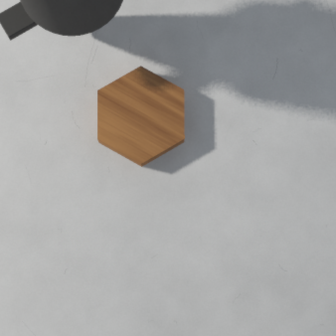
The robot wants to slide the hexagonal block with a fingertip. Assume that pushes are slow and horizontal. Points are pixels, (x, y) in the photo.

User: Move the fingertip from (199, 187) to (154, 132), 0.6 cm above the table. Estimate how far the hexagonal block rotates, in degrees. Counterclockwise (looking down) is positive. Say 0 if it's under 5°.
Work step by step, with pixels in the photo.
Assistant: In the photo, it goes mostly up.
The center of mass is at (141, 116).
The push's line passes through the center of mass.
Pushing up, through the center of mass, slides it with almost no turn.
Answer: 0
